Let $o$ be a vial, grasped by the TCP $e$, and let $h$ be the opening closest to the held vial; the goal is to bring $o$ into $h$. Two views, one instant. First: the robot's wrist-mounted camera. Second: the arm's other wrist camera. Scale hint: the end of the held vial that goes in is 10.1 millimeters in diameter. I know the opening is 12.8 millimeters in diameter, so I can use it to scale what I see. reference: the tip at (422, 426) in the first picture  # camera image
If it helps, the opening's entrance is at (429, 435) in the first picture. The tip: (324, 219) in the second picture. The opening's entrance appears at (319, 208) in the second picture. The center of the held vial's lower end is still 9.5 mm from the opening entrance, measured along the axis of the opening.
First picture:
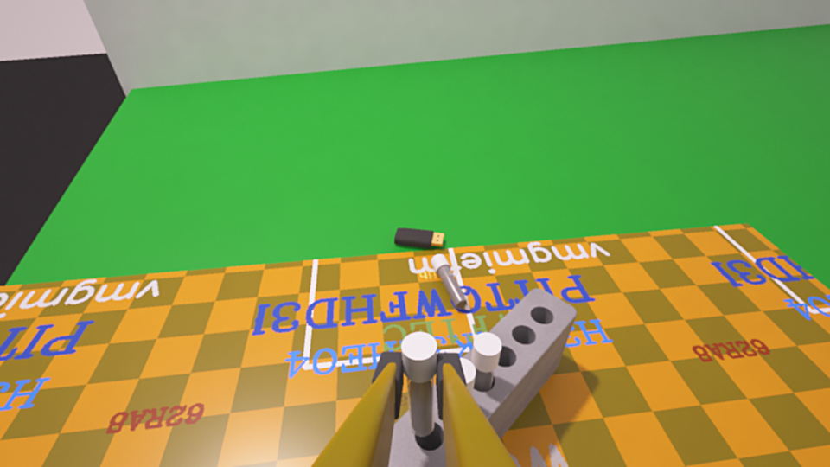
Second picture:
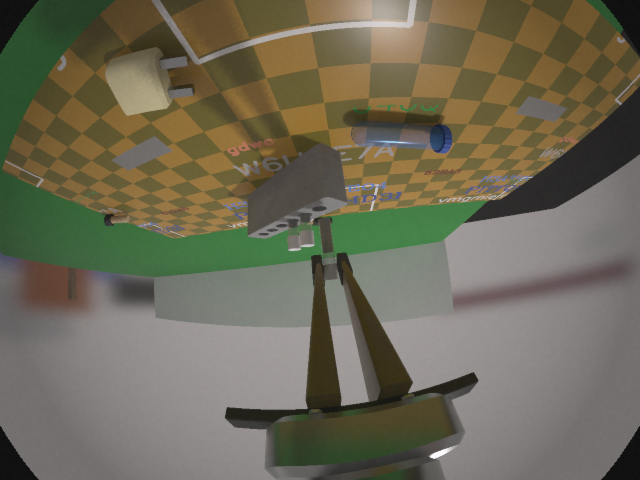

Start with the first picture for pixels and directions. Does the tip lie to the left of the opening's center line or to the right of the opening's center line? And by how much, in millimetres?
3.2 mm left

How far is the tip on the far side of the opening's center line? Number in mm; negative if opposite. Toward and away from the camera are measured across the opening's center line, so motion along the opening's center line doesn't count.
-0.8

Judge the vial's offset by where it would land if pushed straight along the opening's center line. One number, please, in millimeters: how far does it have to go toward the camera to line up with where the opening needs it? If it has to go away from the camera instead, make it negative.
-0.8 mm

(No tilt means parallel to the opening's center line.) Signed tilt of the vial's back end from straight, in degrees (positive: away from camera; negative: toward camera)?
+4°

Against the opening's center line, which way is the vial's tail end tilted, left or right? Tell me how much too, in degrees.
1° left

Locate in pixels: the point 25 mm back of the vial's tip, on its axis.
(420, 389)

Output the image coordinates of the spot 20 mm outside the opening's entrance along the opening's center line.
(430, 411)

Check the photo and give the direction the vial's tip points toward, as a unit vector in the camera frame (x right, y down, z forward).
[0.02, 0.82, 0.58]

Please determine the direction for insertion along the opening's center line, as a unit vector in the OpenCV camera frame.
[0.00, 0.78, 0.63]

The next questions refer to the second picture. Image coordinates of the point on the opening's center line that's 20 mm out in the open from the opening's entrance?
(321, 231)

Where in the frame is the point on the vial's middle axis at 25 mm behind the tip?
(327, 248)

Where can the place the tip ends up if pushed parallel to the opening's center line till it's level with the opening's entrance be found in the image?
(323, 208)

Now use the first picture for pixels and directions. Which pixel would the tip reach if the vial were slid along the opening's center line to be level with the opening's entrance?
(422, 437)
